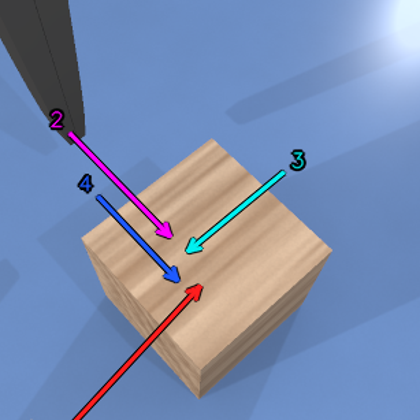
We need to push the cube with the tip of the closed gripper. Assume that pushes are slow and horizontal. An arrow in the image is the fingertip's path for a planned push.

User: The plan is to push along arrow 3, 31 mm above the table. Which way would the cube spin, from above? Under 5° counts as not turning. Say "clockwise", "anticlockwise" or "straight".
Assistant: anticlockwise
